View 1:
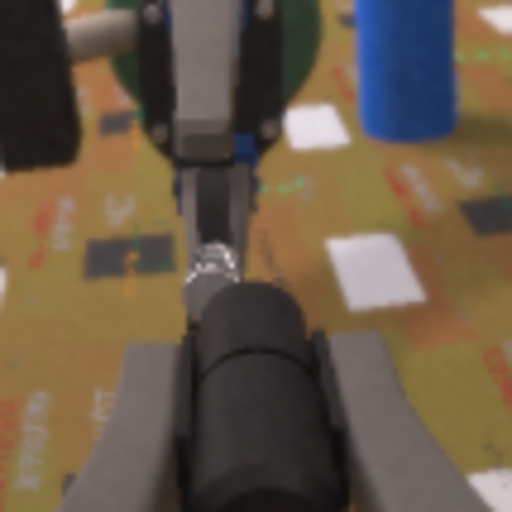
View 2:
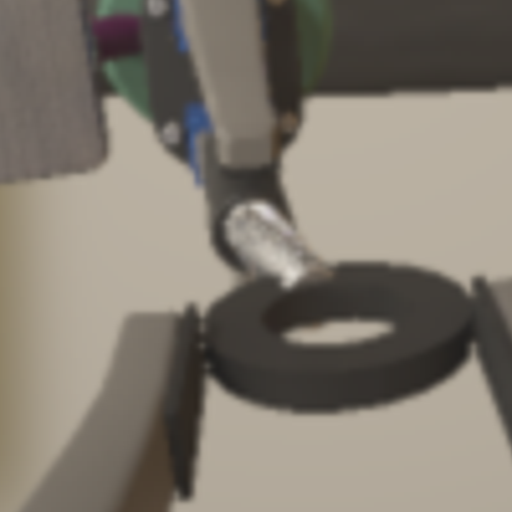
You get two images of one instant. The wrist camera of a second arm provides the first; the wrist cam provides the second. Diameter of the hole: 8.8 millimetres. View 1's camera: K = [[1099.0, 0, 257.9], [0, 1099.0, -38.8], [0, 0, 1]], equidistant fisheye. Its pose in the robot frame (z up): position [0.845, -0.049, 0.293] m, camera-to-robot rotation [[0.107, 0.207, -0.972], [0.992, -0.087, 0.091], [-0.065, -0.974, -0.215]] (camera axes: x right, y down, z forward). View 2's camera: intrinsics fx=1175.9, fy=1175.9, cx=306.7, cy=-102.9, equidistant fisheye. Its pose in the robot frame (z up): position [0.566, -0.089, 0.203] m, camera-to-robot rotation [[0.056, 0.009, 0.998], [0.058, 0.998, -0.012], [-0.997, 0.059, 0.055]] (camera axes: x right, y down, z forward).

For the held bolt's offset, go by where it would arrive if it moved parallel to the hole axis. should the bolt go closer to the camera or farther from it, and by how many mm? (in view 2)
farther from the camera, 5 mm
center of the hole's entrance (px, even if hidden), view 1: (252, 328)
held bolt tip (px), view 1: (211, 297)
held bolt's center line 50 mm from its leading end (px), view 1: (217, 244)
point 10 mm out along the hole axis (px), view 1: (250, 299)
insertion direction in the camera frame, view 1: [0.03, 0.05, -1.00]
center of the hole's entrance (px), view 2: (253, 234)
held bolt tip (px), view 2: (254, 227)
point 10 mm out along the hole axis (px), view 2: (258, 258)
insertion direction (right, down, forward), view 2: [-0.11, -0.05, 0.99]
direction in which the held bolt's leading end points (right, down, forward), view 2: [-0.28, -0.03, 0.96]
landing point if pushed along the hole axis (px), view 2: (249, 203)
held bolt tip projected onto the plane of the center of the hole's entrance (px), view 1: (210, 329)
